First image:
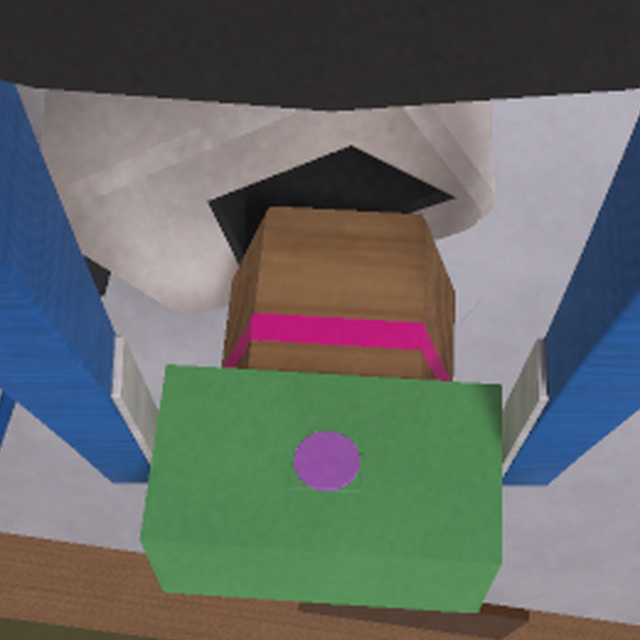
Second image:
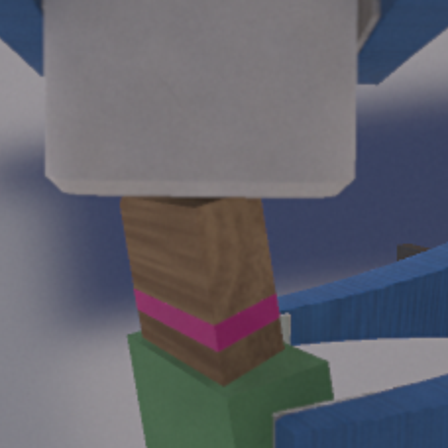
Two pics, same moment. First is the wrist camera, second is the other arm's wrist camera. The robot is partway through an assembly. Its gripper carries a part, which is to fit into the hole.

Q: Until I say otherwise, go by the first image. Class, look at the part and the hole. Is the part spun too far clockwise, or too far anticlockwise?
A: clockwise
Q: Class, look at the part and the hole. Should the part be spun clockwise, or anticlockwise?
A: anticlockwise
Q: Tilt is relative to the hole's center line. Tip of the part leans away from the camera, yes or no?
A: Yes
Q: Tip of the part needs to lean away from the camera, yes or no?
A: No
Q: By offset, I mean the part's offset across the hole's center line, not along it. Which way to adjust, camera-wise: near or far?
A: Near.
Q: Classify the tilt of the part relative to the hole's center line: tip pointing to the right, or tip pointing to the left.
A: right
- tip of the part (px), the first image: [345, 245]
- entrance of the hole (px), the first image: [310, 206]
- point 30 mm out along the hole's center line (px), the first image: [308, 412]
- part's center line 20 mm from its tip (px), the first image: [335, 368]
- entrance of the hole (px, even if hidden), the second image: [215, 167]
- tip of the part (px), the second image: [191, 193]
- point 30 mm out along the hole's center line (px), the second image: [215, 350]
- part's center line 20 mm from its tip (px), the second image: [210, 309]
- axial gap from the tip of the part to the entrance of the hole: 0.5 cm
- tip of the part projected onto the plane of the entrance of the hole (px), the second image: [191, 166]
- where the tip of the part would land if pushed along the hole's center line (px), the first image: [345, 215]
